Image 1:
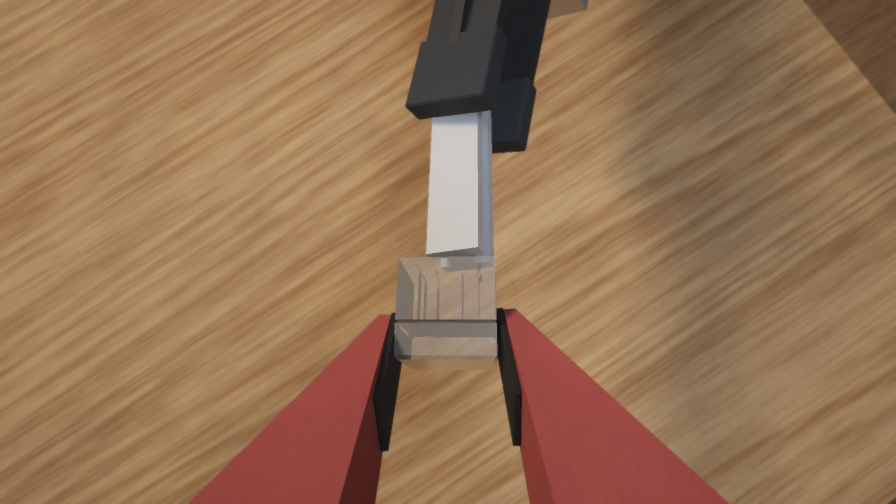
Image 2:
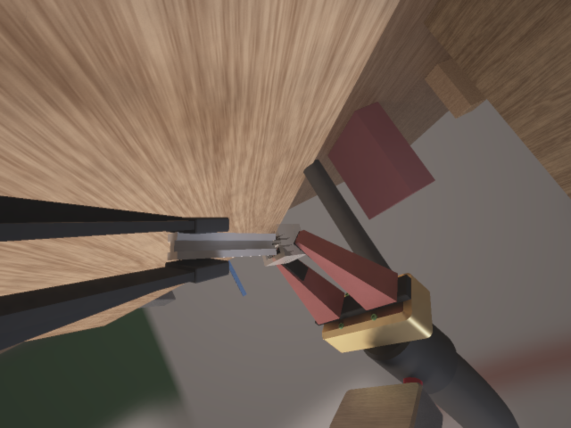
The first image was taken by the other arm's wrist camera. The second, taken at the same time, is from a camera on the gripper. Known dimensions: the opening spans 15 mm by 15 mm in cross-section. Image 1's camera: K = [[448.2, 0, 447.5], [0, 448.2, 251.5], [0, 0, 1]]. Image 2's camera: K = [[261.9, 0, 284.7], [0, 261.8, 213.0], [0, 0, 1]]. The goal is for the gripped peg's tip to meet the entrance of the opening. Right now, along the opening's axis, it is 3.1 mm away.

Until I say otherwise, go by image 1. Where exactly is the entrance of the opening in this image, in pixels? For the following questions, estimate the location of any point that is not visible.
(450, 271)
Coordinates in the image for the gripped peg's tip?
(461, 260)
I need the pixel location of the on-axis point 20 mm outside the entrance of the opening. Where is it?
(451, 205)
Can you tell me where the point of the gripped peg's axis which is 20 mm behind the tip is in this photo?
(461, 196)
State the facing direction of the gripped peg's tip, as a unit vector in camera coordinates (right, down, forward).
[-0.02, 0.92, -0.40]
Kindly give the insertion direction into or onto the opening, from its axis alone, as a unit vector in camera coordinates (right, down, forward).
[-0.02, 0.94, -0.35]
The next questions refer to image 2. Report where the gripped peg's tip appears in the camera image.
(269, 244)
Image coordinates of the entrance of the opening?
(270, 245)
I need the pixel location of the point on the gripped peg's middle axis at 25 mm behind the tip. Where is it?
(239, 245)
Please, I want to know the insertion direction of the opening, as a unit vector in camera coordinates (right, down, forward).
[0.72, 0.02, 0.69]
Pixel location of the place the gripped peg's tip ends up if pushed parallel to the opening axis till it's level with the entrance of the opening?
(272, 244)
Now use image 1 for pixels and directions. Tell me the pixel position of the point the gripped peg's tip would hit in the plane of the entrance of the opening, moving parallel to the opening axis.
(461, 271)
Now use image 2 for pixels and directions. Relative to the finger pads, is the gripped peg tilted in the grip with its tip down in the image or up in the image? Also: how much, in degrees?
4 degrees down
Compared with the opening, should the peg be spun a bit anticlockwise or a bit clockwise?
anticlockwise
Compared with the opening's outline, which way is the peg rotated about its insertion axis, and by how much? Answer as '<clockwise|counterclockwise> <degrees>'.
clockwise 16
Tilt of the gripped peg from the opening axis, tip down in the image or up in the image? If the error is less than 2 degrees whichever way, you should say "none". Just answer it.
Down
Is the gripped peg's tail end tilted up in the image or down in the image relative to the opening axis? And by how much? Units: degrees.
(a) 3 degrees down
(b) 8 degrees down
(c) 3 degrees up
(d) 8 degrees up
c
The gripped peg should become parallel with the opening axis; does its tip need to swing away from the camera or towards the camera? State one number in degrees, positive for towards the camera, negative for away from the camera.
-1
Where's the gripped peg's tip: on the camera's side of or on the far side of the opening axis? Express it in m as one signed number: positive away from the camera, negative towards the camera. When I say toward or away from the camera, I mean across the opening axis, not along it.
-0.0027
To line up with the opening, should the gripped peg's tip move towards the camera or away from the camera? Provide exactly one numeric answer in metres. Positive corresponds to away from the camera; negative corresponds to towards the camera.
0.0027
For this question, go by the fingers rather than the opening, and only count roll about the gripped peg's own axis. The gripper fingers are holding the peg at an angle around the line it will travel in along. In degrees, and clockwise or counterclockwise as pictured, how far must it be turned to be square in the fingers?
9 degrees, clockwise
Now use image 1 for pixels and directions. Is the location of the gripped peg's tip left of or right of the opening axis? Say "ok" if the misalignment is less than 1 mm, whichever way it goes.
Right
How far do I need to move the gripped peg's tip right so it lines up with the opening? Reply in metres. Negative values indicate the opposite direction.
-0.0027
